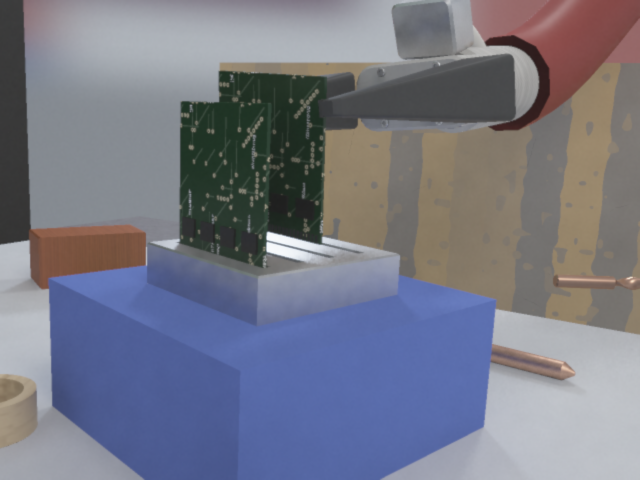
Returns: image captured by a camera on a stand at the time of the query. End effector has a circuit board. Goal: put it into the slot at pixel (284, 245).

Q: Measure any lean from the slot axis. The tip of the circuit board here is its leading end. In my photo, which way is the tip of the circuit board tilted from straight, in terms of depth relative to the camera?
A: Away from the camera

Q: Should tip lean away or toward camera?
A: toward

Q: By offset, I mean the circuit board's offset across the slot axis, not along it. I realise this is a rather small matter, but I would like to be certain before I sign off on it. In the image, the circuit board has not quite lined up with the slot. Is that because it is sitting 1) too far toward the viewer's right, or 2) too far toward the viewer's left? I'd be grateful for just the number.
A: 2
